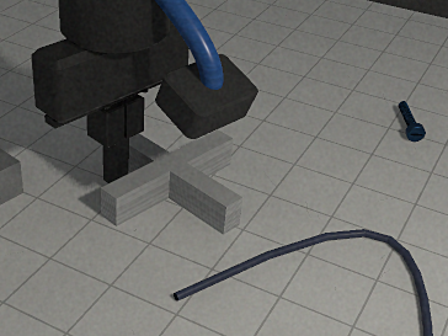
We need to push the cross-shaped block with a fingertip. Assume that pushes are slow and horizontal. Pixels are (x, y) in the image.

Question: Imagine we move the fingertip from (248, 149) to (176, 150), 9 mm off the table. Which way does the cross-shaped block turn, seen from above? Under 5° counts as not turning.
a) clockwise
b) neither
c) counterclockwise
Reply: c
